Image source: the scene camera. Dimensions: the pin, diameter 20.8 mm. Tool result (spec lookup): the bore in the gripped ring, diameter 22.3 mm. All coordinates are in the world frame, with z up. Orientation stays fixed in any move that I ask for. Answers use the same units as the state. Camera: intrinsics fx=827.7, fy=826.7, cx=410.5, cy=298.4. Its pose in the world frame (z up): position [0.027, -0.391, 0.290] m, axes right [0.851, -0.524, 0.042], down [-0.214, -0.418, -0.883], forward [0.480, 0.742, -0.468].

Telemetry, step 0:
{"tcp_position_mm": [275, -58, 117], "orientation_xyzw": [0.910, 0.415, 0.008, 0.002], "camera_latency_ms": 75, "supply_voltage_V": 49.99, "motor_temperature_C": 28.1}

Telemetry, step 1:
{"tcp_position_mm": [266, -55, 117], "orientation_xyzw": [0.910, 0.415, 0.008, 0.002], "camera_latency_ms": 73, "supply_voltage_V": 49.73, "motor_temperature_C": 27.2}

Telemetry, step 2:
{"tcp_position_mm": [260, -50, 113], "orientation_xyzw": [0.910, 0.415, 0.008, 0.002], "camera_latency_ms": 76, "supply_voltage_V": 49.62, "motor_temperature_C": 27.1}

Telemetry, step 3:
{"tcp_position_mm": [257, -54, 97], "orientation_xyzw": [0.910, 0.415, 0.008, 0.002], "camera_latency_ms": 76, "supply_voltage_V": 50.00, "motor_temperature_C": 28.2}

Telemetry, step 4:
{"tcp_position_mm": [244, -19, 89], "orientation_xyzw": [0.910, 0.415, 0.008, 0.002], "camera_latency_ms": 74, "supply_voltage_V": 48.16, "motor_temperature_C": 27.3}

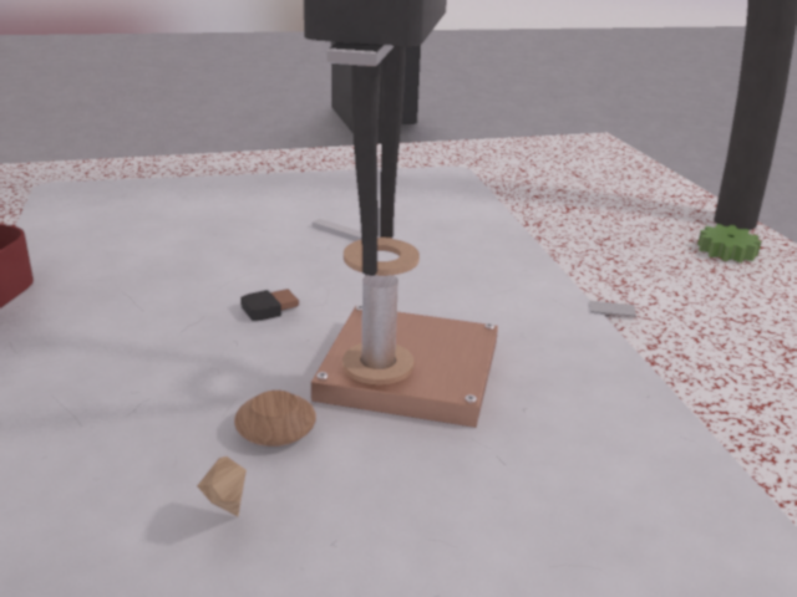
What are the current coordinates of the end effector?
[244, -19, 89]
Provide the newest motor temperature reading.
27.3 C
